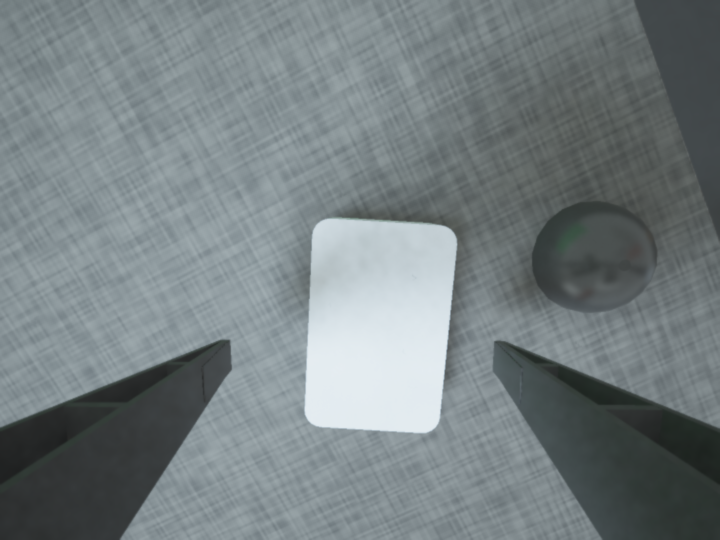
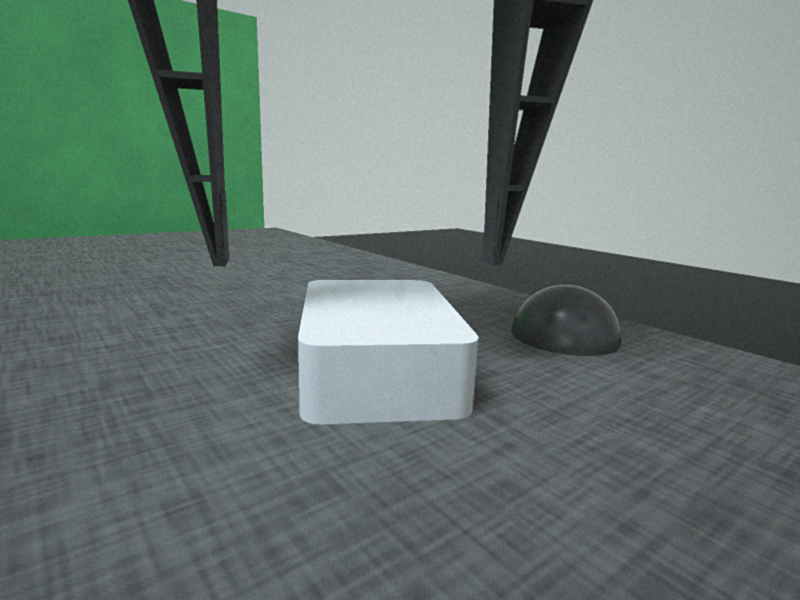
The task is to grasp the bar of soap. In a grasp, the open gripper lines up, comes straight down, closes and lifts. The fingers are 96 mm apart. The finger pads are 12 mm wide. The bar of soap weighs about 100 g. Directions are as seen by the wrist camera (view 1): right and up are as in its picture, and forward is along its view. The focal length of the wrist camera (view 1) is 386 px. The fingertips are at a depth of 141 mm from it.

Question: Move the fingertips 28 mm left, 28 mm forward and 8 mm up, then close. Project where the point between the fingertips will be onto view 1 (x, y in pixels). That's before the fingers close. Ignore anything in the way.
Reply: [298, 323]

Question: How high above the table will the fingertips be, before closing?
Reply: 15 mm

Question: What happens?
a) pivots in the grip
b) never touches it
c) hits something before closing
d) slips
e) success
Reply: c

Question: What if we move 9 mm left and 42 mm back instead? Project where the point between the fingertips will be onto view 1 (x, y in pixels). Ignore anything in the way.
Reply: [328, 391]
